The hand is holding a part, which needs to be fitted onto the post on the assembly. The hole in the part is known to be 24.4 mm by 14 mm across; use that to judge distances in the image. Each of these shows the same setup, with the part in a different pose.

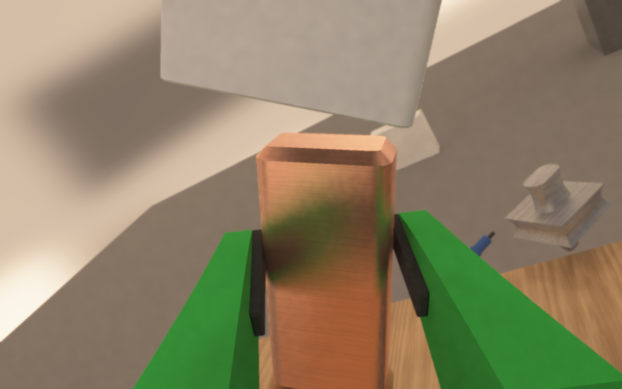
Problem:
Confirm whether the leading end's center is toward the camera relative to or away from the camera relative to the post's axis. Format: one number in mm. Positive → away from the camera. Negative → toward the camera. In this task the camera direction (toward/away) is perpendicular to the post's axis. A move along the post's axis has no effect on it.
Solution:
-13
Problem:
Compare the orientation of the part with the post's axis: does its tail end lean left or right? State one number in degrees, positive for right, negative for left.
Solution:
10
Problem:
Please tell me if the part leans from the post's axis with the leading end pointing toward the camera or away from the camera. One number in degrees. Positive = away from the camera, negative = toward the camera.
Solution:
1
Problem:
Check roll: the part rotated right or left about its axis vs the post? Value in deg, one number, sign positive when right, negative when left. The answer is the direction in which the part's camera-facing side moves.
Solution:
0
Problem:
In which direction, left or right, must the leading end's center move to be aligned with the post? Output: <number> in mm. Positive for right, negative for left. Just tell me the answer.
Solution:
4

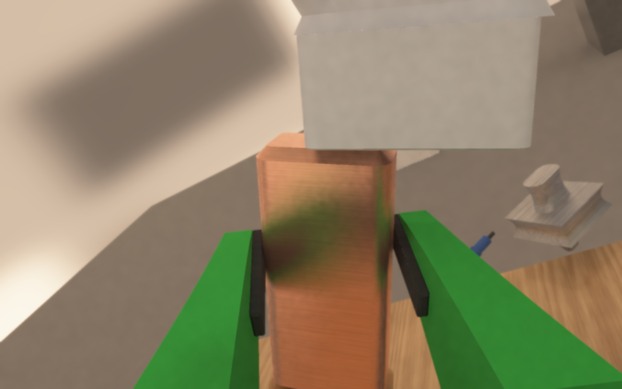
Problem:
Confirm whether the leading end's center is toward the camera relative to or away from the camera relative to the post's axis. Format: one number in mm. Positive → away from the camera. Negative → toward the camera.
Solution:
-2
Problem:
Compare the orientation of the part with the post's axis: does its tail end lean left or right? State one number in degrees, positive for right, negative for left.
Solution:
-3
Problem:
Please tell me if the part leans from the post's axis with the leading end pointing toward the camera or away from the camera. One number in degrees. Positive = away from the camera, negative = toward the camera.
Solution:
-2
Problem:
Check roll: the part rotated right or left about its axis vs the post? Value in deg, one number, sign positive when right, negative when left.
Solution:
-1
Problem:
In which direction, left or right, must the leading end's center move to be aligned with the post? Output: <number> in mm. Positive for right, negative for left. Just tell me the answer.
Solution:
-15

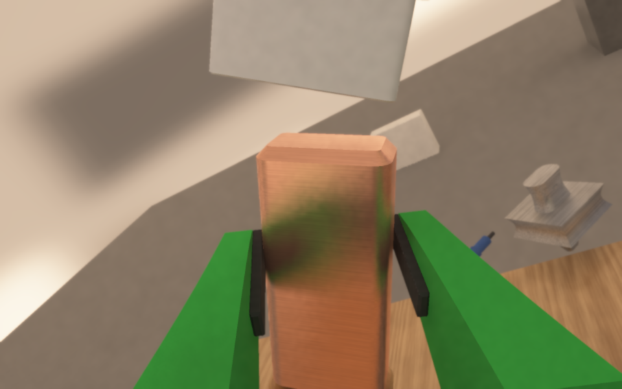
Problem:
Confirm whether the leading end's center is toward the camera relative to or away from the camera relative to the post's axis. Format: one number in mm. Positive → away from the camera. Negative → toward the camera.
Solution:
11
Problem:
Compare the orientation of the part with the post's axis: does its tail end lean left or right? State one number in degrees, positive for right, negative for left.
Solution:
10
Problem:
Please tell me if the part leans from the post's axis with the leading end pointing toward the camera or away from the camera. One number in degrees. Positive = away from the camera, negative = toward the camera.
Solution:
-1
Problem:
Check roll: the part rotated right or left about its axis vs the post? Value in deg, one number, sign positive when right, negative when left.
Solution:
7
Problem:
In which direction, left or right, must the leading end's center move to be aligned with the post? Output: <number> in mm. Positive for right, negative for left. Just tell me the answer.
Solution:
3

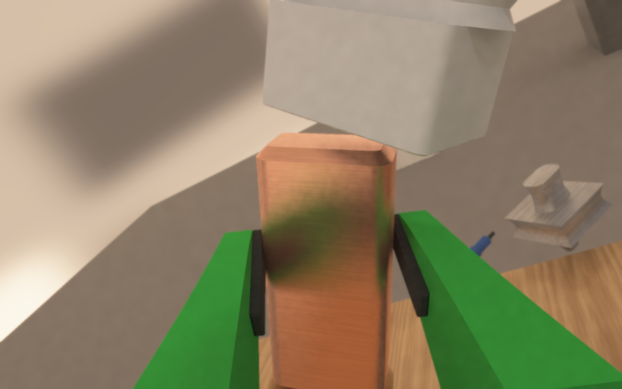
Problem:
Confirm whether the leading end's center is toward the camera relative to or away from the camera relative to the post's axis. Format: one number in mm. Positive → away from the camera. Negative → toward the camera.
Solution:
0
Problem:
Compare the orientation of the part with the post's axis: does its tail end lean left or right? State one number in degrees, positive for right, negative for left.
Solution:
8
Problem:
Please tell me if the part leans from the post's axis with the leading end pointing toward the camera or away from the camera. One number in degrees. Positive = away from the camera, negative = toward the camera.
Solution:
1
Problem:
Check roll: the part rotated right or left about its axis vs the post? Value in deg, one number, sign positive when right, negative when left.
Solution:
-26
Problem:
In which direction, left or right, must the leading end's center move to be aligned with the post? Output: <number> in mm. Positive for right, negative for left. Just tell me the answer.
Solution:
-8

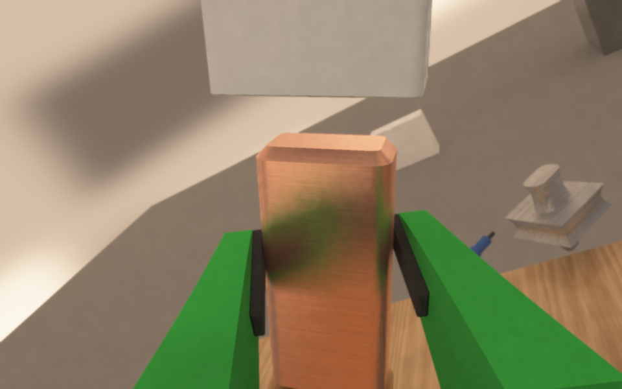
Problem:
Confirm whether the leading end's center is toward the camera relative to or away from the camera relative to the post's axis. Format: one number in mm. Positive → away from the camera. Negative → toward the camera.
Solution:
0
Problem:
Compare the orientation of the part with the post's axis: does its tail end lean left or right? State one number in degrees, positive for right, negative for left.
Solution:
0
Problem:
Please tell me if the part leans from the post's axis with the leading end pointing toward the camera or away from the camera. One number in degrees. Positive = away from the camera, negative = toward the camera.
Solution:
0
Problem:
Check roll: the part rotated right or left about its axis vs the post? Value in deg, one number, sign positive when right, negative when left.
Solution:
0
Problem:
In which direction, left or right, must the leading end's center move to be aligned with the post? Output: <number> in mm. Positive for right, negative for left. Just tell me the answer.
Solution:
0

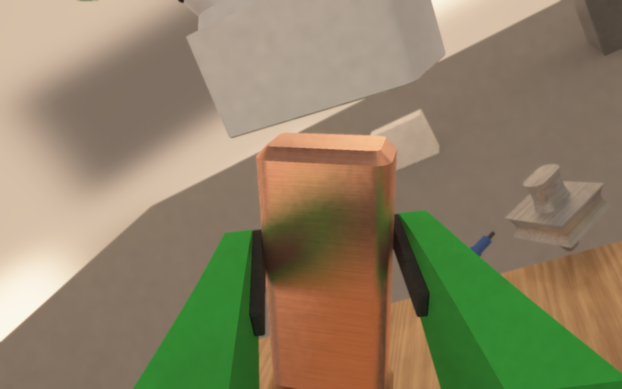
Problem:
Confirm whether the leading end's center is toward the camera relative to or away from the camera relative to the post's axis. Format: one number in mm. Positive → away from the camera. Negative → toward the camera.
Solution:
-2
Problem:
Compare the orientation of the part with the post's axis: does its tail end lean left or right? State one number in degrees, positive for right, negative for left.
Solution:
-19
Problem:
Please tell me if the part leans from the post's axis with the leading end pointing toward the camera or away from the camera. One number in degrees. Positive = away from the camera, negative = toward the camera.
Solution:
-4
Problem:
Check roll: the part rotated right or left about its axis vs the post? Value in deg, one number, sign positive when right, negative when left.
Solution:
-11
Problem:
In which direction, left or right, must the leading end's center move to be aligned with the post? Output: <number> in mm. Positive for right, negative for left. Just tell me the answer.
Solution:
-2
